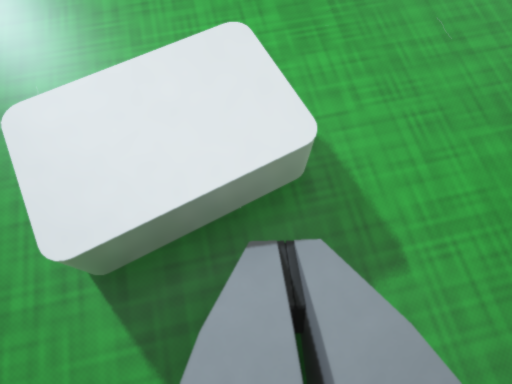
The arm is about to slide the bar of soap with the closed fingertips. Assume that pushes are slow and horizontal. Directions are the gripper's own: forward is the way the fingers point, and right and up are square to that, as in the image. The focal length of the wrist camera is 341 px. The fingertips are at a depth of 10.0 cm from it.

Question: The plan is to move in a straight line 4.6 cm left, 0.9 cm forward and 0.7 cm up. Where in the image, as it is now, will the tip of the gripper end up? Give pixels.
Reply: (132, 221)

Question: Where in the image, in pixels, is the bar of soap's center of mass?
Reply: (168, 143)

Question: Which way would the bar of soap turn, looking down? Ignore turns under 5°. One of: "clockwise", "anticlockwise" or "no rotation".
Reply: clockwise
